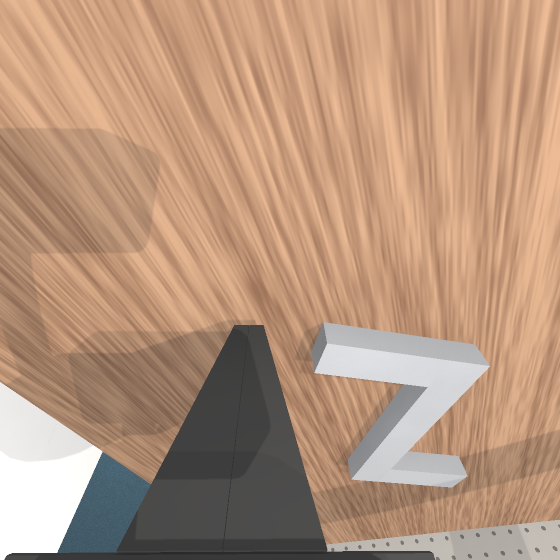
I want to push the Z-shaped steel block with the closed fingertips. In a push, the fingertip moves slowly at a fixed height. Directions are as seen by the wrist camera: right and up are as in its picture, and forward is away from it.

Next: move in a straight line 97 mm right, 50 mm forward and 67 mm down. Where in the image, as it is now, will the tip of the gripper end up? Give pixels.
(418, 430)

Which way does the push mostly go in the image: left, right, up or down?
right

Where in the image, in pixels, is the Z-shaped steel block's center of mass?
(402, 423)

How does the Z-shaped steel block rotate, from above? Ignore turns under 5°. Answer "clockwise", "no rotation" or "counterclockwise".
no rotation

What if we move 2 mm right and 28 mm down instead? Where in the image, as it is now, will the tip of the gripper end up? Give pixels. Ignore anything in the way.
(254, 399)

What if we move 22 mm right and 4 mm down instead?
(299, 345)

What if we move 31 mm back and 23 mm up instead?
(240, 282)

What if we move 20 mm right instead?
(295, 335)
